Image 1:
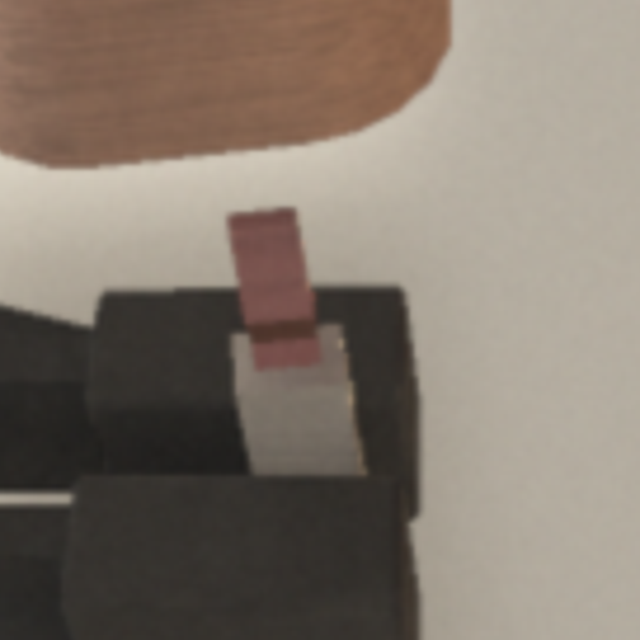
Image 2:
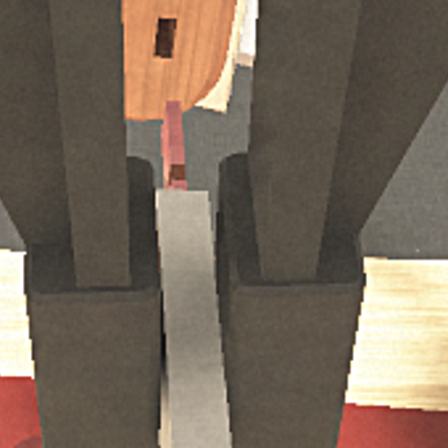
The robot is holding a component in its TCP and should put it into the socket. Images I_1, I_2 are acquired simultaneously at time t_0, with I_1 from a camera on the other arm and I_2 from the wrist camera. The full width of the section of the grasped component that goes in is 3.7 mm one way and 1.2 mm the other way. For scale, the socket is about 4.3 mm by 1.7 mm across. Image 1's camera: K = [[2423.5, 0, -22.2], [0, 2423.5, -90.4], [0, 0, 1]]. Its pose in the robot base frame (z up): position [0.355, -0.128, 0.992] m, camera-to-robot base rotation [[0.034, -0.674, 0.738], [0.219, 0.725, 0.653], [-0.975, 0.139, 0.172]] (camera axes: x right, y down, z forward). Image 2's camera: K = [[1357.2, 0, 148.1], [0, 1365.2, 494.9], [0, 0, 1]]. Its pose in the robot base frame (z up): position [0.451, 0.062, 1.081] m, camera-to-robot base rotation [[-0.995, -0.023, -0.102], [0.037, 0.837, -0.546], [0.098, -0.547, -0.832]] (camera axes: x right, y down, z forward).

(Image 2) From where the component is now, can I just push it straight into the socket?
Yes. It's lined up and straight, so push it straight in.
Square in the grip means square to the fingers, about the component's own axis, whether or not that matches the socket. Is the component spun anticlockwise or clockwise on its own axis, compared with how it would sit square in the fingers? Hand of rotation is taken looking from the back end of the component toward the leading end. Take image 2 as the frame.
clockwise
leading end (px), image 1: (261, 218)
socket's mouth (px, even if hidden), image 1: (233, 82)
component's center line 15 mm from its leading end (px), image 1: (294, 389)
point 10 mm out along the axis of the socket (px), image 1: (259, 211)
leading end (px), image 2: (170, 117)
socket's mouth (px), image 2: (165, 38)
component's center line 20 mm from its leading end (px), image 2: (183, 289)
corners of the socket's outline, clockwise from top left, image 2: (157, 17), (177, 18), (171, 58), (153, 57)
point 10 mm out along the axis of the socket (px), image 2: (170, 112)
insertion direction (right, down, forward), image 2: [-0.04, -0.83, 0.56]
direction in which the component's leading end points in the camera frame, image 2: [-0.04, -0.83, 0.56]
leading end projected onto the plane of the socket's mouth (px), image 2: (165, 39)
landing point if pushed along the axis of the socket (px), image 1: (235, 81)
